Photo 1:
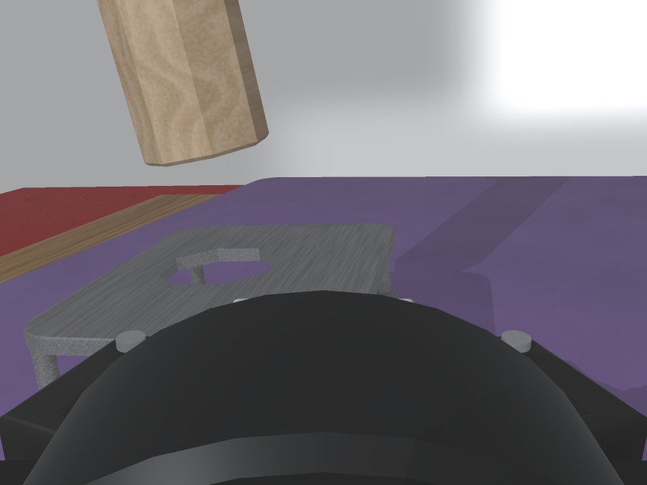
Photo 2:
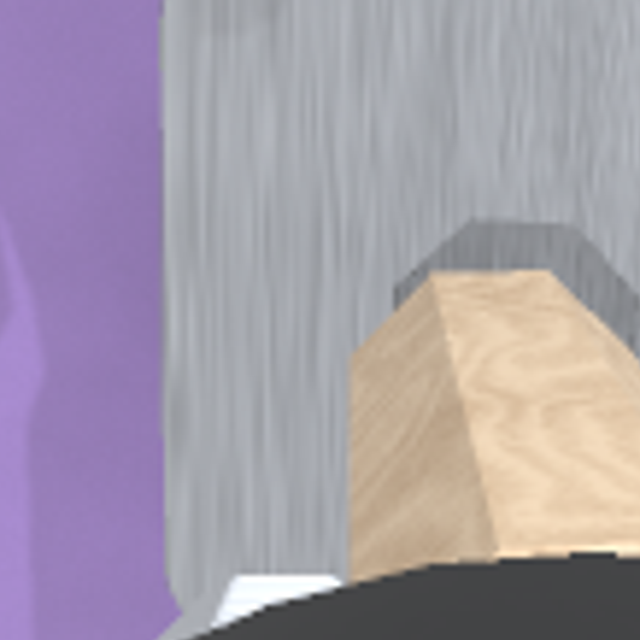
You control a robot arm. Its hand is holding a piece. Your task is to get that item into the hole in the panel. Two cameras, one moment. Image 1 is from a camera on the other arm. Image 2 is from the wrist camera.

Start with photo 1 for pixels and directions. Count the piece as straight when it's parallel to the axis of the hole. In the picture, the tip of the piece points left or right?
right
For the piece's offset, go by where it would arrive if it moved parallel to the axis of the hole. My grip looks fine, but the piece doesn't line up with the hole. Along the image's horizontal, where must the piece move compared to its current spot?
To the left of it.
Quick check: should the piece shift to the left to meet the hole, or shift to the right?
It should shift to the left.
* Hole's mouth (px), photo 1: x=218, y=264
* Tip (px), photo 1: x=208, y=151
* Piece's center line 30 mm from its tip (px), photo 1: x=178, y=35
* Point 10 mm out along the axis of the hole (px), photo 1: x=214, y=230
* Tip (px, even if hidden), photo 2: x=491, y=407
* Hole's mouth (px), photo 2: x=516, y=343
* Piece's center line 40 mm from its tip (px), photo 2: x=524, y=513
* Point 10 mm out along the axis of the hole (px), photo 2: x=513, y=364
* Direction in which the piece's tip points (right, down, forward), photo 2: [-0.13, -0.25, 0.96]
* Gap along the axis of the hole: 32.0 mm
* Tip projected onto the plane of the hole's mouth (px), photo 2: x=504, y=336
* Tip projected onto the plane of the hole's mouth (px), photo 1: x=222, y=265
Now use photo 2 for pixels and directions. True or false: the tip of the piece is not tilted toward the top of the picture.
True
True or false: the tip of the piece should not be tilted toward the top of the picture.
False
